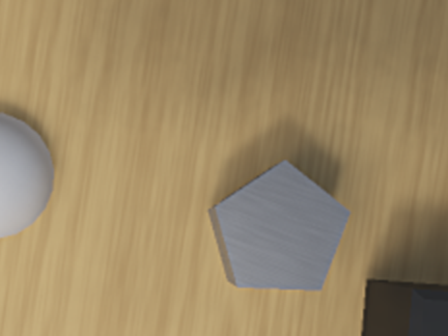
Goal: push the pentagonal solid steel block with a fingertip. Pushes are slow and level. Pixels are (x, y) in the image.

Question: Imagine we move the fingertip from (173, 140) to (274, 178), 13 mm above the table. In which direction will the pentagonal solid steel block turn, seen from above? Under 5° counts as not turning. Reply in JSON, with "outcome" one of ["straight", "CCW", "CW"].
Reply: {"outcome": "CW"}
